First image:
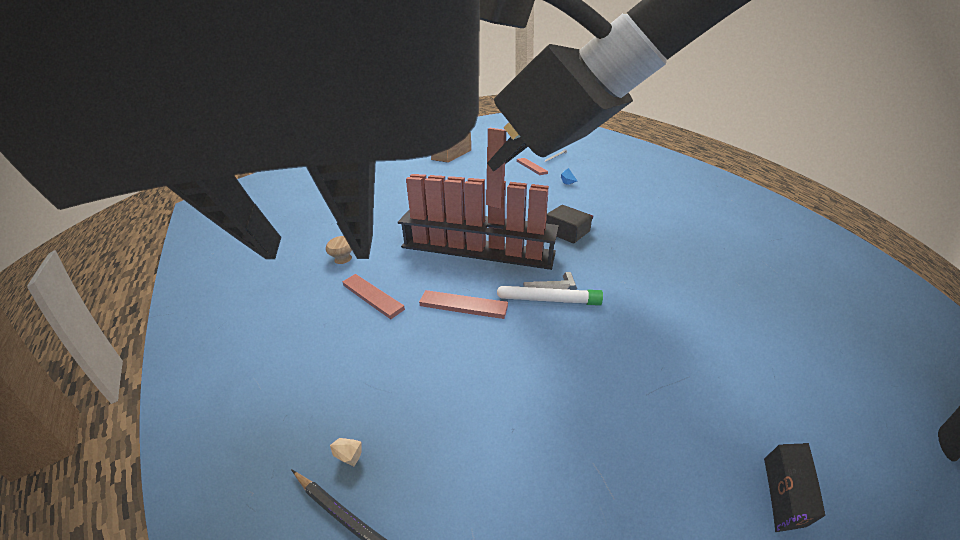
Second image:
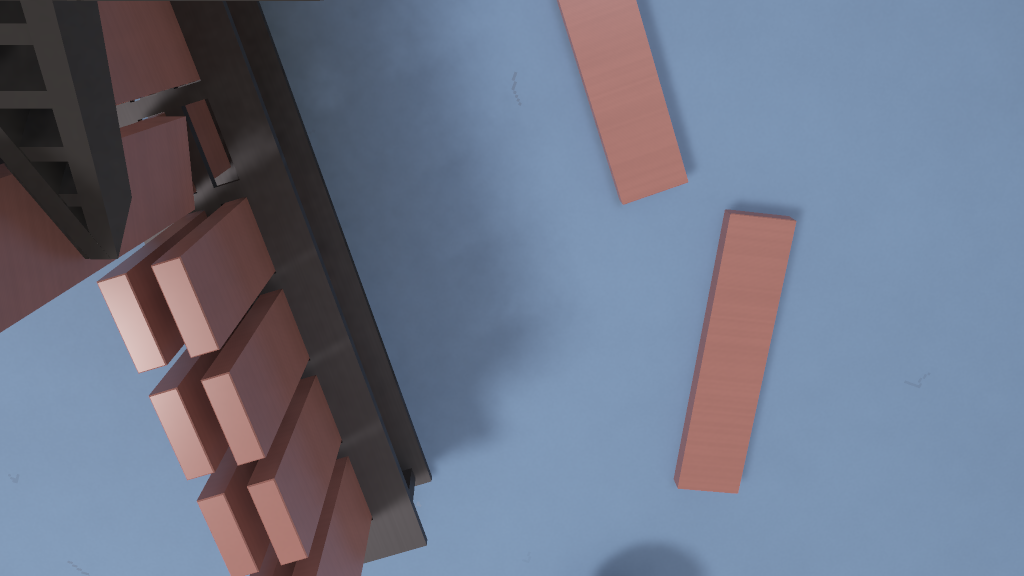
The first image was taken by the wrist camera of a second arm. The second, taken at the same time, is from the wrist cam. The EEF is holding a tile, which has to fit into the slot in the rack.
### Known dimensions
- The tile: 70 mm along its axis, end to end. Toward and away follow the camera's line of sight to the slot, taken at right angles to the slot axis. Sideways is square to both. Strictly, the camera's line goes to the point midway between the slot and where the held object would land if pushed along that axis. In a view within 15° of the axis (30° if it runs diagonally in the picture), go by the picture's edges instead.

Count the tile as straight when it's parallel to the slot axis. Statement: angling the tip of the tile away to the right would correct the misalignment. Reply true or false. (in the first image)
true

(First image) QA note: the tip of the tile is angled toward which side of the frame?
Left

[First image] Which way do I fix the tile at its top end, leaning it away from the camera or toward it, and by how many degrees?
Toward the camera, 2°

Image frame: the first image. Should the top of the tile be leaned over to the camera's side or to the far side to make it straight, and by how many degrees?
To the camera's side, 2 degrees.

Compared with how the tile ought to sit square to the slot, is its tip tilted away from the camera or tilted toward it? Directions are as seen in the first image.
Toward it

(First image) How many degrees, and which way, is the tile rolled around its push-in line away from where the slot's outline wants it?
17° clockwise.
